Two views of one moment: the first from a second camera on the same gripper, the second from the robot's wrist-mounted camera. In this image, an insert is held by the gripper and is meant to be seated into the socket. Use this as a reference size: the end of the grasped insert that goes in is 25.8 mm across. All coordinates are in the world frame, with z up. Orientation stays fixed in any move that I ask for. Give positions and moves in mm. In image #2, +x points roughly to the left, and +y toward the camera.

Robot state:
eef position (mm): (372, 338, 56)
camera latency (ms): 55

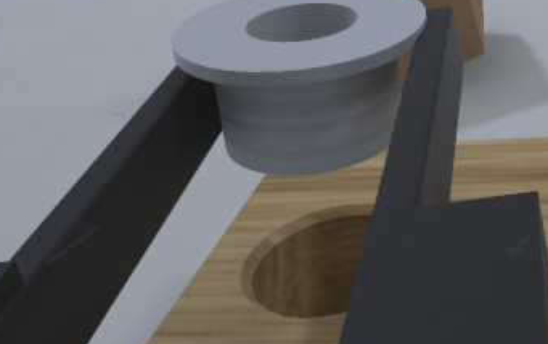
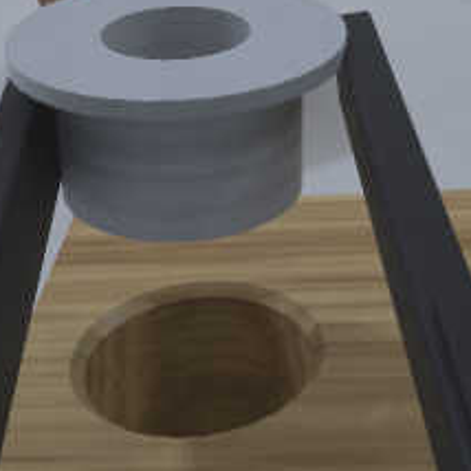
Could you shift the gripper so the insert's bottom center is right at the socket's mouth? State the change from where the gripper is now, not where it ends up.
(1, 1, -21)
